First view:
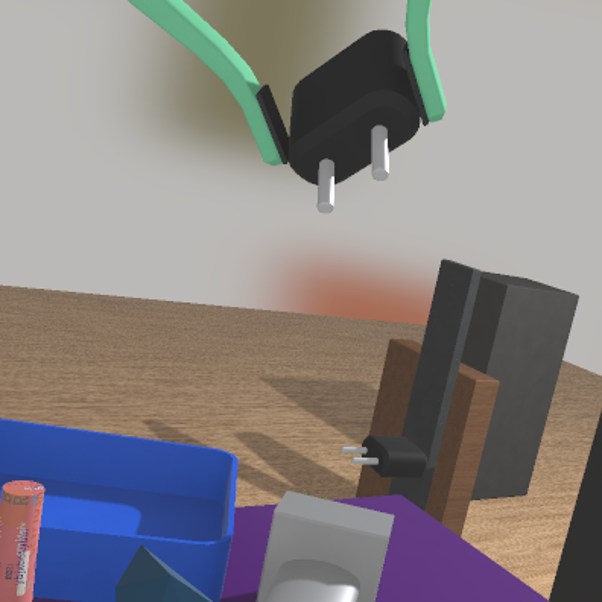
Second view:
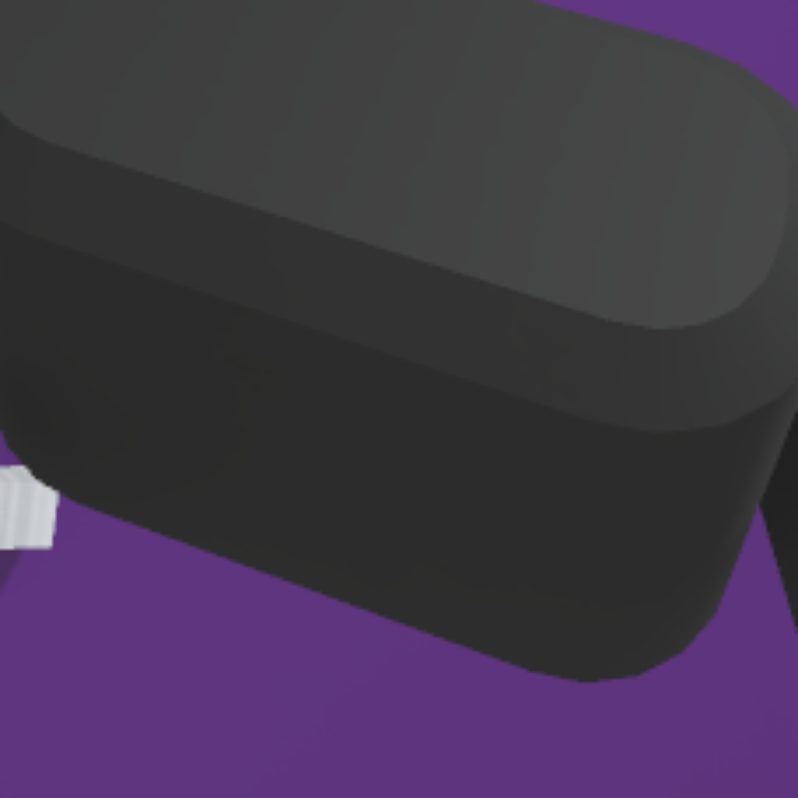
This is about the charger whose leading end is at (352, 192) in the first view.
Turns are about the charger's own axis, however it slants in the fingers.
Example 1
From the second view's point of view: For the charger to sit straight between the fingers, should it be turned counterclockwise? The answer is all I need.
Yes

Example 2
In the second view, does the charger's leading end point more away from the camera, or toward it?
Away

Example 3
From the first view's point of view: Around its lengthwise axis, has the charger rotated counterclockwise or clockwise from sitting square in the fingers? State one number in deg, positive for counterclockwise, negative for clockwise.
+20

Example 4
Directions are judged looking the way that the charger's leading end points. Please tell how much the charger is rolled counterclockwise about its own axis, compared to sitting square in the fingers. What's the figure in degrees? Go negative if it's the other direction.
-20

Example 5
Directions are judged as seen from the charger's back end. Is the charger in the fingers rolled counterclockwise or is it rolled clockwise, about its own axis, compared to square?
Clockwise

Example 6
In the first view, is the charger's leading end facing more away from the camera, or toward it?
Toward
